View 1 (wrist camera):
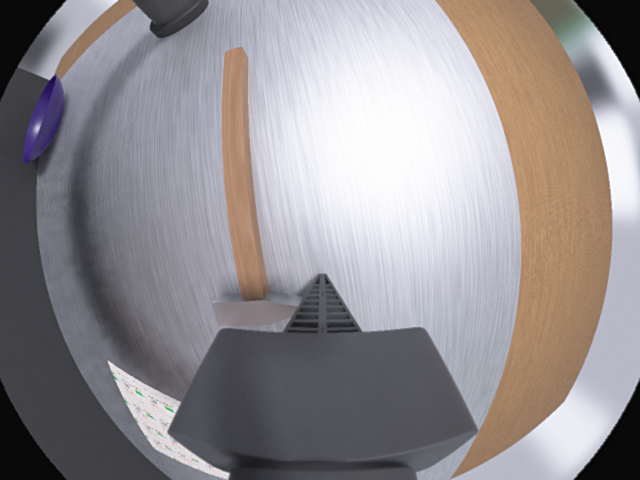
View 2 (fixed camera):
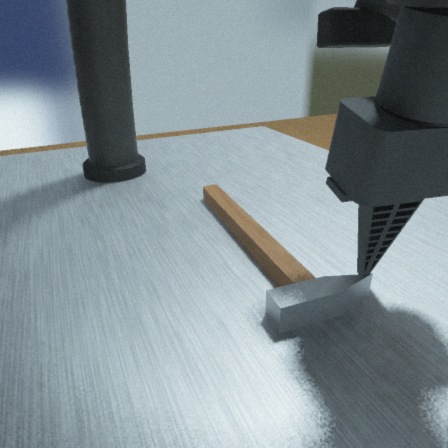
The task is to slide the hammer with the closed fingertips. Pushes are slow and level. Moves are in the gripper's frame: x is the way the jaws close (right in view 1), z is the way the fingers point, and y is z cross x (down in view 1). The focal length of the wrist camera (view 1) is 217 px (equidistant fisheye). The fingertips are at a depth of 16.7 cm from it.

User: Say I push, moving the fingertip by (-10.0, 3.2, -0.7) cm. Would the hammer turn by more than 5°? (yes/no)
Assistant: yes

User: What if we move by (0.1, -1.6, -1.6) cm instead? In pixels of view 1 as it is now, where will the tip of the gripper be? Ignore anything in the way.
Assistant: (323, 267)
